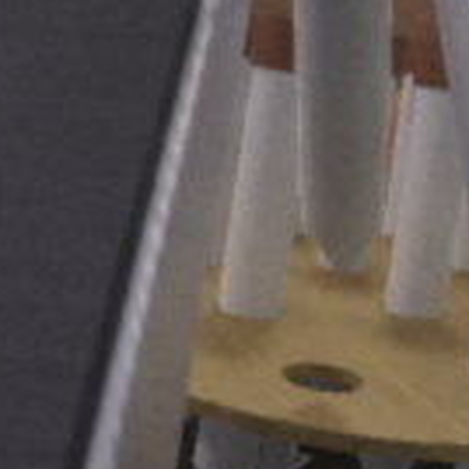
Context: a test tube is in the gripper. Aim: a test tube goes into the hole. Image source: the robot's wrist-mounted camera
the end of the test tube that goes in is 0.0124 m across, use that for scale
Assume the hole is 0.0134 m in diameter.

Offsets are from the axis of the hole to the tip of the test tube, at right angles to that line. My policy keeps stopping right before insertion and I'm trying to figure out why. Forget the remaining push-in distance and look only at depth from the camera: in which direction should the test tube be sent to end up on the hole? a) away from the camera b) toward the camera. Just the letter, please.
a

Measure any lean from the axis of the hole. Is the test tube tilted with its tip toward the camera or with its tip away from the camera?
It's tilted 33.6° with its tip away from the camera.

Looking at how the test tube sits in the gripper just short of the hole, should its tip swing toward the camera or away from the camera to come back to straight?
Its tip should swing 33.6° toward the camera.

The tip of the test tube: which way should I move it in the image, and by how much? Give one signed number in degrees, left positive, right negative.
5.8°

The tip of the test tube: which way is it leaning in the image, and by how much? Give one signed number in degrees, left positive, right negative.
-5.8°

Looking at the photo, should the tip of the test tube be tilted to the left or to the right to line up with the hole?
To the left.
